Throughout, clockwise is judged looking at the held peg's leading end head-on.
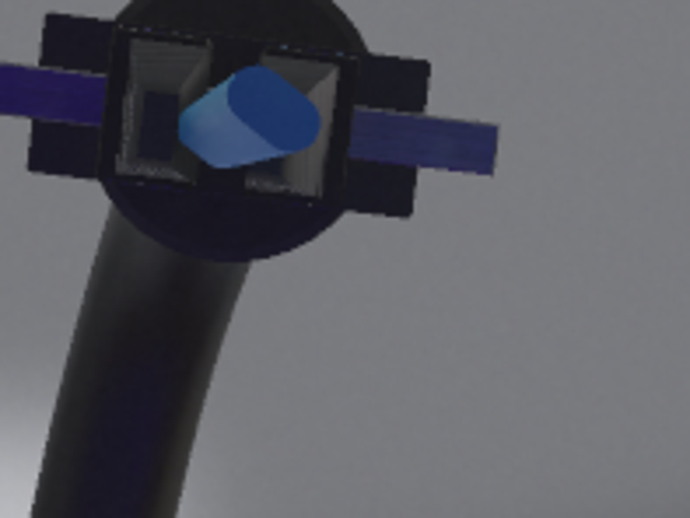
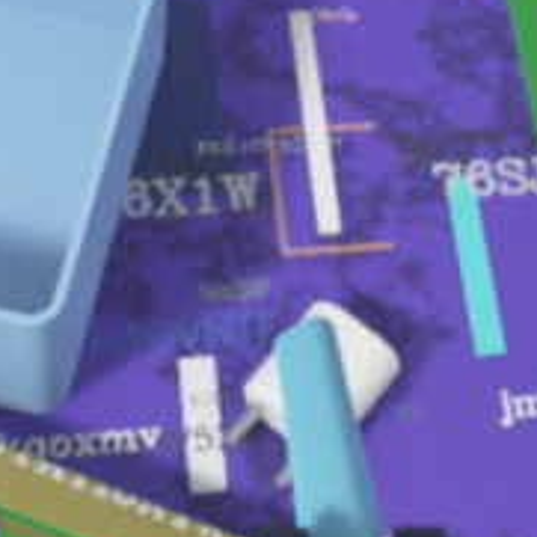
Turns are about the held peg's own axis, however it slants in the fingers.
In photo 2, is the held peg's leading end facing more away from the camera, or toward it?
away
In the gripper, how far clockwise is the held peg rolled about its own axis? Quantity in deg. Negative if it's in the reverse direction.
+31
